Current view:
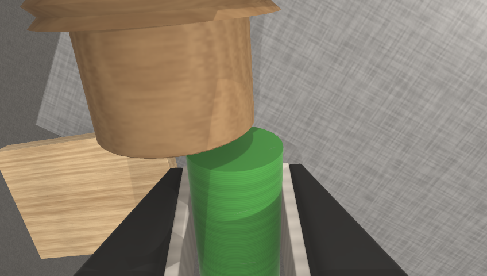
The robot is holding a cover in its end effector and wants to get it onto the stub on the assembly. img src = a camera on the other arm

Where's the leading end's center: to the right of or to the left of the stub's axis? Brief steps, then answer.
Leading end at (178, 124), stub at (234, 145)
Gap along the axis ≈ 4.6 mm
Pushed straight on, it lands at (180, 145)
Its miss has a component of 53.2 px left
Scale that way ≈ 5.22 px/mm
Offset = 53.2 / 5.22 = 10.2 mm
So: left
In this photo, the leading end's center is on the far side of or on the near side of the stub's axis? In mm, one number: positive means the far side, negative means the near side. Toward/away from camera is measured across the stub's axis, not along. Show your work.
Leading end at (178, 124), stub at (234, 145)
Gap along the axis ≈ 4.6 mm
Pushed straight on, it lands at (180, 145)
Its miss has a component of 4.2 px to the far side
Scale that way ≈ 2.39 px/mm
Offset = 4.2 / 2.39 = 1.8 mm
So: +1.8
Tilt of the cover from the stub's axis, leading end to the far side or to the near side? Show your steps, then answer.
Leading end at (178, 124)
20 mm back along its center line: (161, 9)
If it were straight, that would be at (164, 10)
The difference has a component of 0.8 px to the far side
At about 0.77 px/mm, that's 0.8 / 0.77 = 1.0 mm
Its rear end leans asin(1.0 / 20) = 3° that way, so its leading end points to the near side
So: near side
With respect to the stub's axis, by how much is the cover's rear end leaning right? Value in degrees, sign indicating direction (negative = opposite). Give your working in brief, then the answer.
Leading end at (178, 124)
20 mm back along its center line: (161, 9)
If it were straight, that would be at (164, 10)
The difference has a component of 3.4 px left
At about 6.28 px/mm, that's 3.4 / 6.28 = 0.5 mm
Its rear end leans asin(0.5 / 20) = 1° that way, so its leading end points right
So: -1
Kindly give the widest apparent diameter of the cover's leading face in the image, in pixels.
158 px
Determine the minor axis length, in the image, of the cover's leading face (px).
55 px
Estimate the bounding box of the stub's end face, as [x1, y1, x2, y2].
[185, 125, 283, 171]
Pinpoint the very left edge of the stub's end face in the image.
(185, 149)
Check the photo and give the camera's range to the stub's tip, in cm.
6.4 cm
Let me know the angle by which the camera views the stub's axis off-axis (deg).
62°
